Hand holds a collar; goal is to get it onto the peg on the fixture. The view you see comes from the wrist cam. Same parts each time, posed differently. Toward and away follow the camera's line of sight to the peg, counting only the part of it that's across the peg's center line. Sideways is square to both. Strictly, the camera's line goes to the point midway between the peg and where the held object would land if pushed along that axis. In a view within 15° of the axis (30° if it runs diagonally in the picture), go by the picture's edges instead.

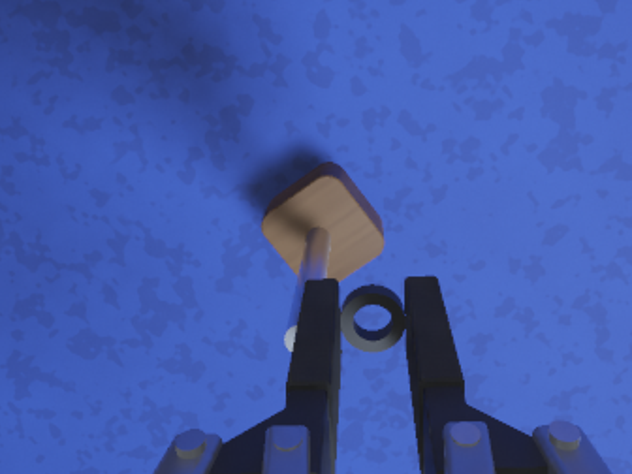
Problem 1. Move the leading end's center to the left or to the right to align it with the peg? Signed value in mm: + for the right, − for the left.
-17
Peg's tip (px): [301, 340]
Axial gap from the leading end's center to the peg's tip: 1 mm

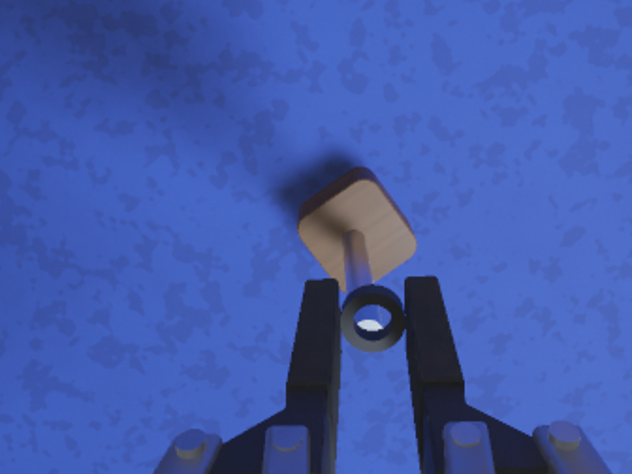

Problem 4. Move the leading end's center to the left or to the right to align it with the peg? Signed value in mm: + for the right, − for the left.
-2
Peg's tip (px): [367, 335]
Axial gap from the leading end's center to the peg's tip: 6 mm

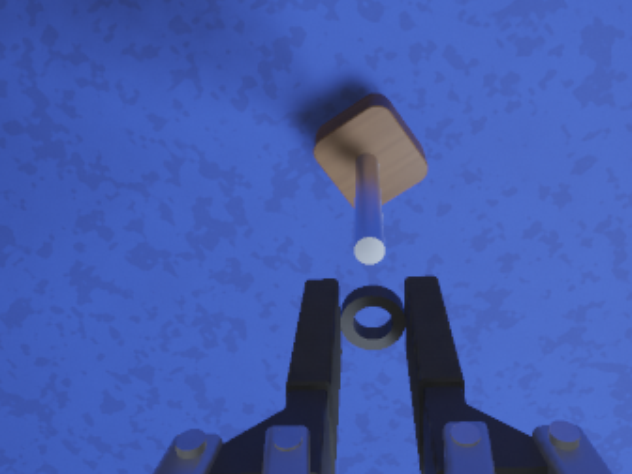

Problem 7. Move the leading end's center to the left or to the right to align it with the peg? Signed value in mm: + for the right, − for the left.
0
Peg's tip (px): [369, 250]
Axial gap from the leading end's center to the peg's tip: 22 mm

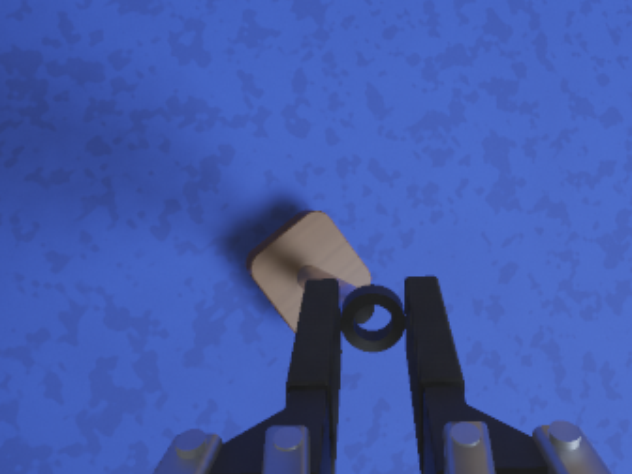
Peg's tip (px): [358, 307]
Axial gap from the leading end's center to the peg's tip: 6 mm

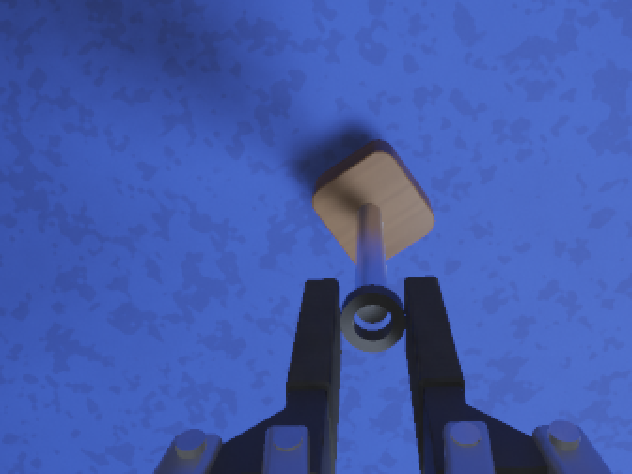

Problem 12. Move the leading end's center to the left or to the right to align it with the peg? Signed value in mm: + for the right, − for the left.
0
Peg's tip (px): [372, 307]
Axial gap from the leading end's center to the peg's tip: 3 mm

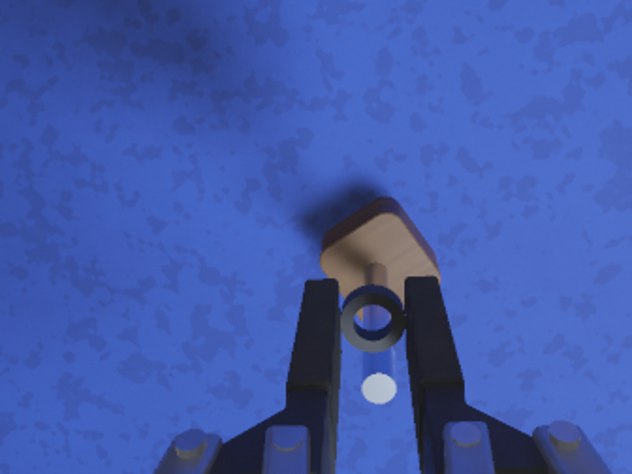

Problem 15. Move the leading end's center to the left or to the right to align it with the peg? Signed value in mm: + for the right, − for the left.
1
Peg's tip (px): [379, 388]
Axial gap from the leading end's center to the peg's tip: 0 mm

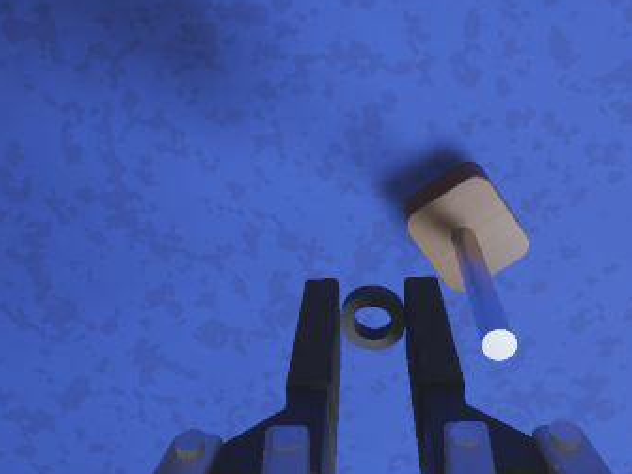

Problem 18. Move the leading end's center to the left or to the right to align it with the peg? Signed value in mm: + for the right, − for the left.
30
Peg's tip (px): [499, 345]
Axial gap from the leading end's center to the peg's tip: 2 mm

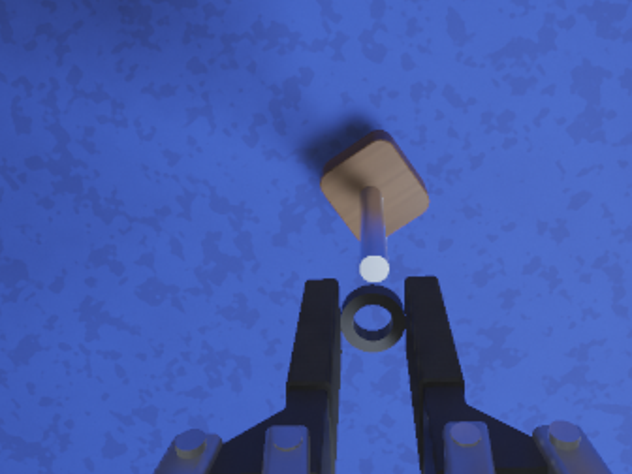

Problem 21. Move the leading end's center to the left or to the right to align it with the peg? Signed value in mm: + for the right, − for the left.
1
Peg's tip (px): [374, 268]
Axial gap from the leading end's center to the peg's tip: 29 mm
